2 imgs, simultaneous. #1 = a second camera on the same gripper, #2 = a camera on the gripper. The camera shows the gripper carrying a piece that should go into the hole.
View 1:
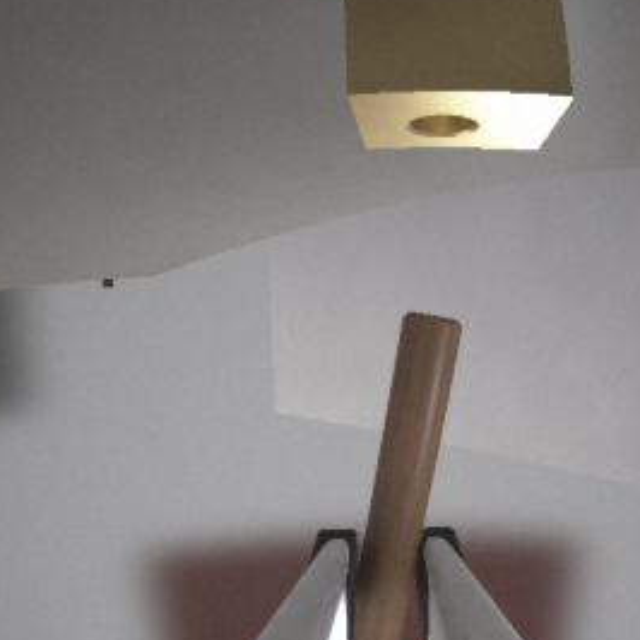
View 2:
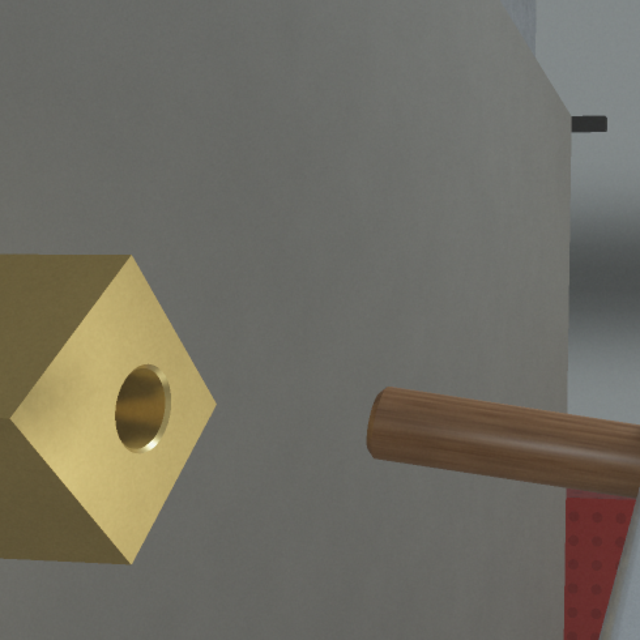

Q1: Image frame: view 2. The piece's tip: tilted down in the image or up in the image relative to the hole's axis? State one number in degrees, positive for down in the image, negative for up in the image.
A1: -7

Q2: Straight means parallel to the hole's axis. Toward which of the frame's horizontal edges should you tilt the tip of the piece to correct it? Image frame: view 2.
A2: Toward the bottom edge

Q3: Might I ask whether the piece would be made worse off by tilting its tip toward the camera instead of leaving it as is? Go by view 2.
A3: Yes

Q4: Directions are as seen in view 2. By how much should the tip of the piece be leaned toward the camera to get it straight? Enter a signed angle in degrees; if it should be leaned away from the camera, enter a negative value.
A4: -8°

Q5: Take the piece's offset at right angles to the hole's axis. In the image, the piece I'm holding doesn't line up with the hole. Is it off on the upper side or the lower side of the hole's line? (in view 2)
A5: lower

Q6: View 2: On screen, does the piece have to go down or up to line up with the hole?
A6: Up

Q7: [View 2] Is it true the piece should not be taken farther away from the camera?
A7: Yes
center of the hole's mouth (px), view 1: (443, 126)
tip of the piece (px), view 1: (433, 315)
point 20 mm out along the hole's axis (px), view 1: (446, 219)
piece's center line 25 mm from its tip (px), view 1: (412, 435)
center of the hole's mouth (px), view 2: (144, 408)
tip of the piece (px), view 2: (375, 421)
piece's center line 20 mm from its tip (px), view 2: (492, 439)
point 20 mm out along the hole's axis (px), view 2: (256, 411)
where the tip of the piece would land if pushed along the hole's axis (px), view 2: (154, 415)
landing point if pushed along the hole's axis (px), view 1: (427, 128)
